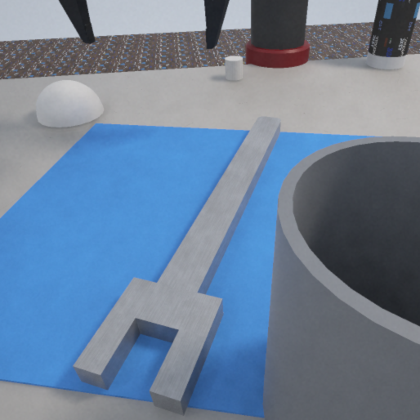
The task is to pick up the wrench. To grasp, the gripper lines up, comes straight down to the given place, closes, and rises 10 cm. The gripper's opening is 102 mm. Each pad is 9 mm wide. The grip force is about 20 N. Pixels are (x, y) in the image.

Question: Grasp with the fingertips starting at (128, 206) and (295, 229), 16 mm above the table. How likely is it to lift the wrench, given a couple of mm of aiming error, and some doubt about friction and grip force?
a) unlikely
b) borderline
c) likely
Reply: a
